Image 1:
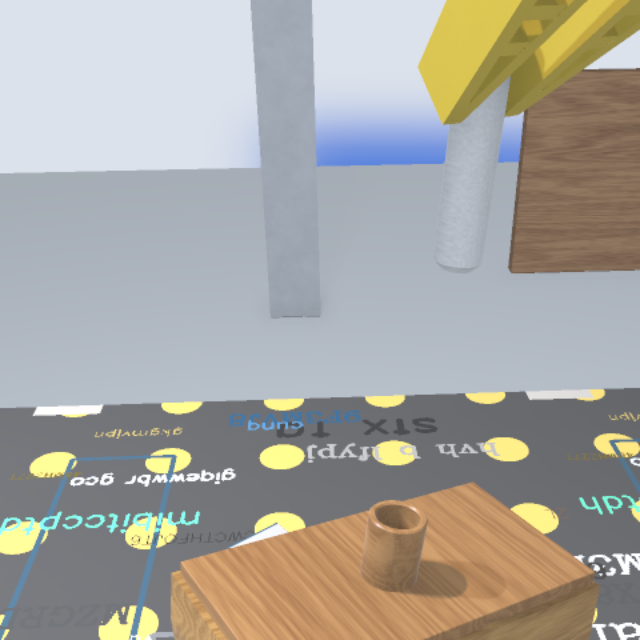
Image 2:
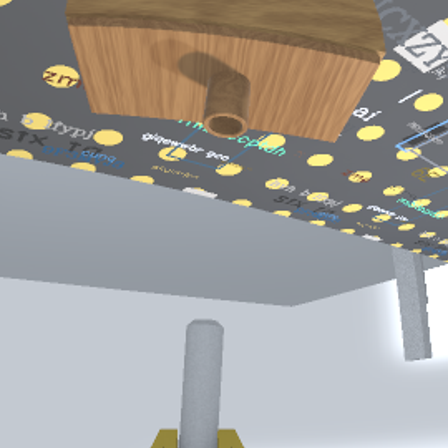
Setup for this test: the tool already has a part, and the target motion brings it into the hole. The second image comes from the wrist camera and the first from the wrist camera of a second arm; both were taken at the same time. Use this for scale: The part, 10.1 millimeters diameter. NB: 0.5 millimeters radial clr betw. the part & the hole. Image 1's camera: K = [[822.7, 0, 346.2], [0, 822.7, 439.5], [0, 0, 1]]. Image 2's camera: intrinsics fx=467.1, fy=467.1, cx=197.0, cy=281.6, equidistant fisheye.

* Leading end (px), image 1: (456, 268)
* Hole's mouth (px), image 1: (398, 515)
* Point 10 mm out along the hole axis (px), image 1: (404, 481)
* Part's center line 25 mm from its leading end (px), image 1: (473, 141)
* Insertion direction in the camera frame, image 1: [-0.11, 0.88, 0.47]
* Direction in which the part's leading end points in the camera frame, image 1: [-0.07, 0.87, 0.49]
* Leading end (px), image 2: (205, 321)
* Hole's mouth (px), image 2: (225, 126)
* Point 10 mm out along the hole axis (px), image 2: (222, 152)
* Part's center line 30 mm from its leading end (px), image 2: (198, 432)
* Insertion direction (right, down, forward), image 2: [0.11, -0.96, 0.24]
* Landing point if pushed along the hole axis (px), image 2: (227, 118)
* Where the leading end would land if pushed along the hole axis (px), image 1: (409, 526)
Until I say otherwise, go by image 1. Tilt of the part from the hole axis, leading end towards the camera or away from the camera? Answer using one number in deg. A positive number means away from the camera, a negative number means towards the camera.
+2
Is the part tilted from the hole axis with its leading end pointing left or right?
Right
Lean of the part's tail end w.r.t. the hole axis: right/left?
Left
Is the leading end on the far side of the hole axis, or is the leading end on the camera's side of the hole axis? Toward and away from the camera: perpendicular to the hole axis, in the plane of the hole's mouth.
Camera's side
